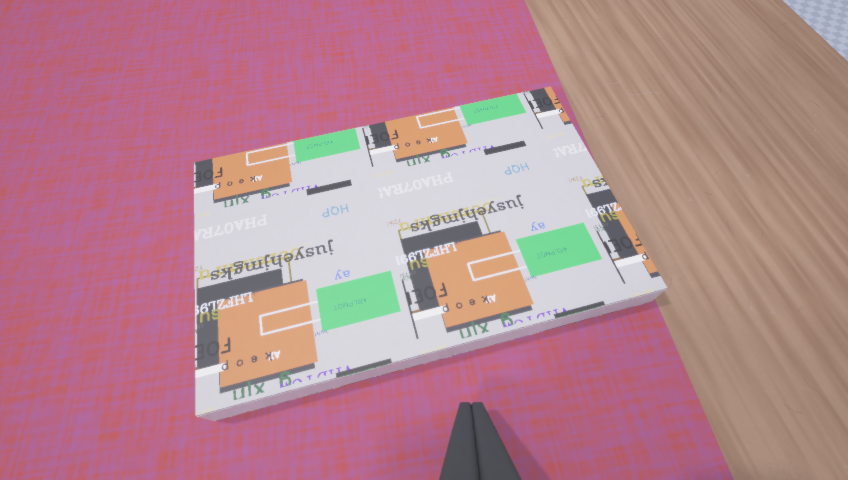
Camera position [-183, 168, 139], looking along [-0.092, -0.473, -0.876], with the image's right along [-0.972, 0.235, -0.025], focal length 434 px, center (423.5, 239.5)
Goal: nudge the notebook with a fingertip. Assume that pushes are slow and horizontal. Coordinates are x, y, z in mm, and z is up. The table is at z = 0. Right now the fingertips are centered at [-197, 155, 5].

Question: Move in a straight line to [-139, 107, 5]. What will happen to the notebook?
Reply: It slides, and turns clockwise by about 20° (seen from above).
